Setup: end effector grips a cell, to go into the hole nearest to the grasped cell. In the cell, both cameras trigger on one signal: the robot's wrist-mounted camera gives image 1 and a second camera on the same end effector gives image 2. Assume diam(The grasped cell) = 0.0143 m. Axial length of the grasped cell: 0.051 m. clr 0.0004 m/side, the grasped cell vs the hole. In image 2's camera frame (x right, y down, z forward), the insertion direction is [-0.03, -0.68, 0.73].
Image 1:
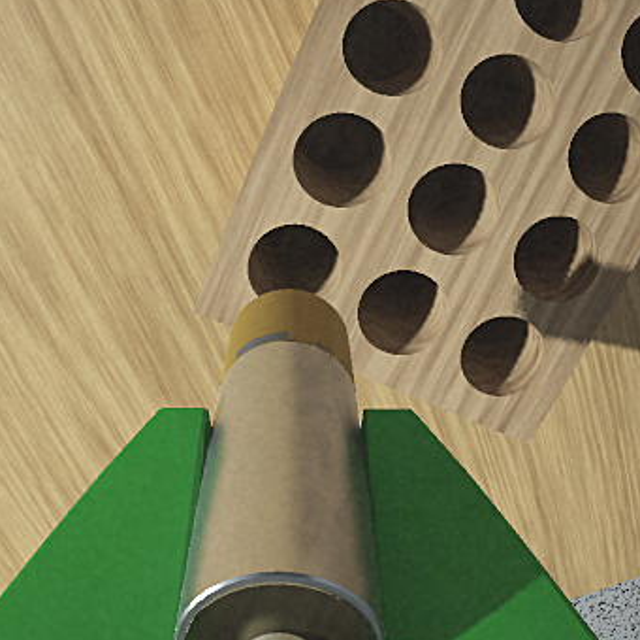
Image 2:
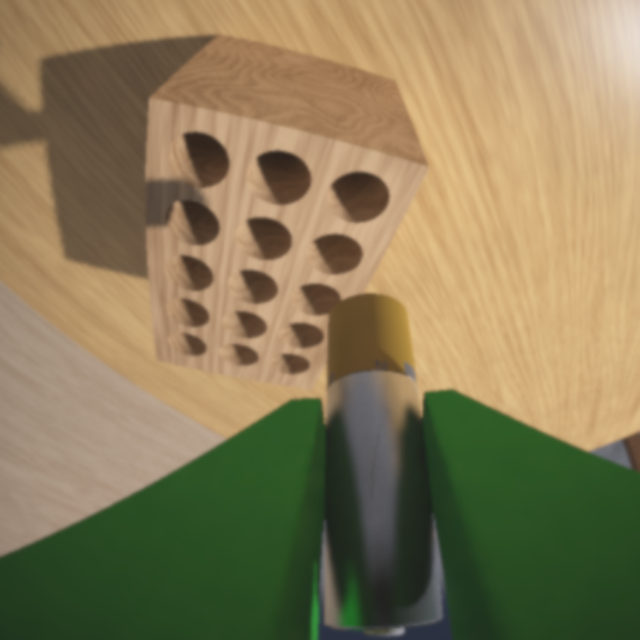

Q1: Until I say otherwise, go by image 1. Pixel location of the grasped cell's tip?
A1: x=289, y=343

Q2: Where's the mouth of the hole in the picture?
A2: x=294, y=269

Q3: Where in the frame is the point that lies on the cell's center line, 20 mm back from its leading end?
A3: x=286, y=428

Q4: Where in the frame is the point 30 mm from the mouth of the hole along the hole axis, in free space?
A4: x=290, y=342

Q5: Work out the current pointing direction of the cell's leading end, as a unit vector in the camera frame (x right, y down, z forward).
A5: [0.01, -0.56, 0.83]

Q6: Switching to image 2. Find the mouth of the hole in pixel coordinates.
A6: x=358, y=198

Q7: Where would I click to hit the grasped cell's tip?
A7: x=367, y=318

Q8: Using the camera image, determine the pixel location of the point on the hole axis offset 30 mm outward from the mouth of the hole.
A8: x=366, y=293

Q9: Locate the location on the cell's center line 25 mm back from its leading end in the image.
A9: x=375, y=452

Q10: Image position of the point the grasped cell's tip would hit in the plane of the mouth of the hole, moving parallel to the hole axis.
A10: x=358, y=203

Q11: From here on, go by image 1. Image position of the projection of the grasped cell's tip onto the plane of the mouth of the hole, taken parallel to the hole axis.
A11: x=294, y=259

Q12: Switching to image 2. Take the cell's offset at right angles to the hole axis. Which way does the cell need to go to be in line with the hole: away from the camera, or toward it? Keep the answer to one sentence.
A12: It needs to go toward the camera.

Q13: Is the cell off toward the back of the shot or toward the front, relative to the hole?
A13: Toward the back

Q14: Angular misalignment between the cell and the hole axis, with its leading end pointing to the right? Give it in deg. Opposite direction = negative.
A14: +0.7

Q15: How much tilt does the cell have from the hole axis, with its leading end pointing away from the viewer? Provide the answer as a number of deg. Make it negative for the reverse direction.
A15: +1.0

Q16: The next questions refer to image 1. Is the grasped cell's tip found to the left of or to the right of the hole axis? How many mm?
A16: 0.1 mm left
